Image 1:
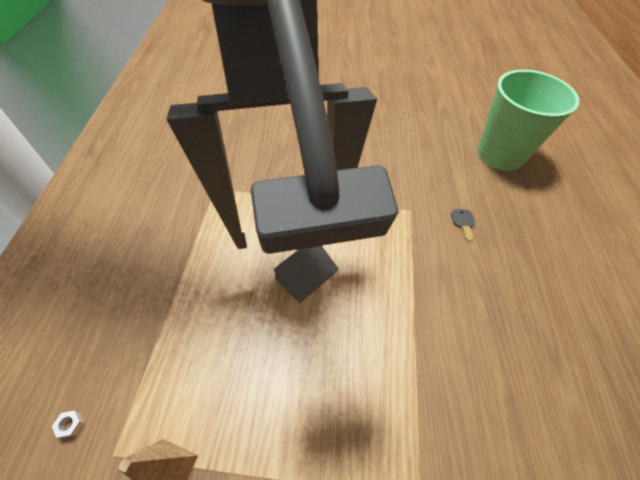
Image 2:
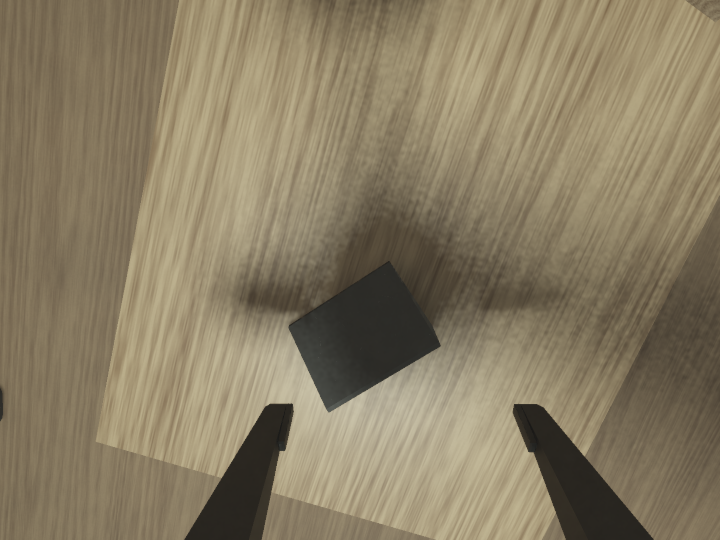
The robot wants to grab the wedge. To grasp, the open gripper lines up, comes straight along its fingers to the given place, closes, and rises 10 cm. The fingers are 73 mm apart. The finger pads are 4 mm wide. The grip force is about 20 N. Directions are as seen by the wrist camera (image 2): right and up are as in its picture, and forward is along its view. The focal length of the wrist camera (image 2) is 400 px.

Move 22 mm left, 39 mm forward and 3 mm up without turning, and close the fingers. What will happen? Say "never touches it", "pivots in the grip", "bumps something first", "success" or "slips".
slips
